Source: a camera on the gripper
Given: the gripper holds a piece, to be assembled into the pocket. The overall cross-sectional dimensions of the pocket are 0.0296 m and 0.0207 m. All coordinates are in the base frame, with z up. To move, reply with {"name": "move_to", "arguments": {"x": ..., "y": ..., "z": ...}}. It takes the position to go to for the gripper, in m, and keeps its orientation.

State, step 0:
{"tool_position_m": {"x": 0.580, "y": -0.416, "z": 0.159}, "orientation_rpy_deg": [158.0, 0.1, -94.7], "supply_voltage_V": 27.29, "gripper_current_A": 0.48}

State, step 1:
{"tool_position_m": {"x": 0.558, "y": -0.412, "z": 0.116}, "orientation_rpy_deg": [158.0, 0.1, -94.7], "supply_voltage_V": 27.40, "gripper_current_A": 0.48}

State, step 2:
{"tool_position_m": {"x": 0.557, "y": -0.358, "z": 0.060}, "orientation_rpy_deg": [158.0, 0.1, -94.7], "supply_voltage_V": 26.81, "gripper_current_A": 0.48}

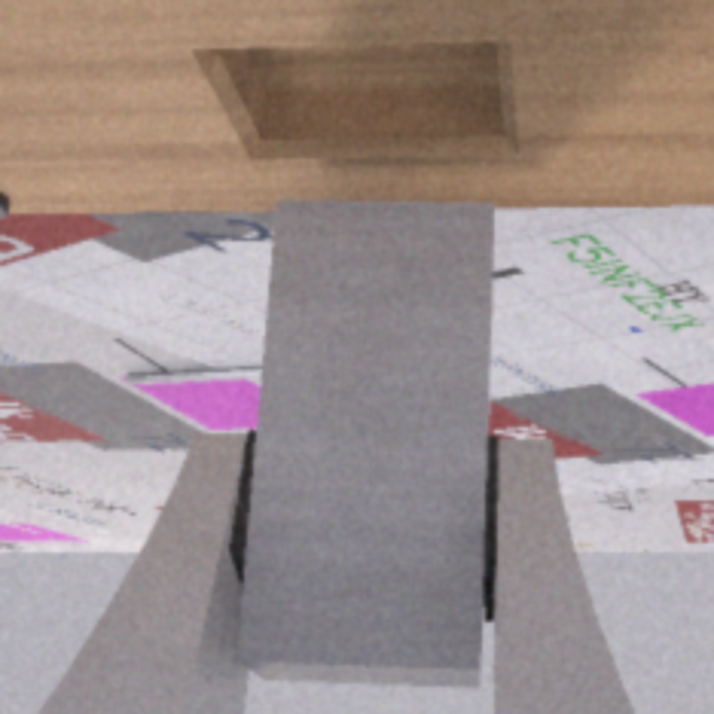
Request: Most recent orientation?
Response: [158.0, 0.1, -94.7]
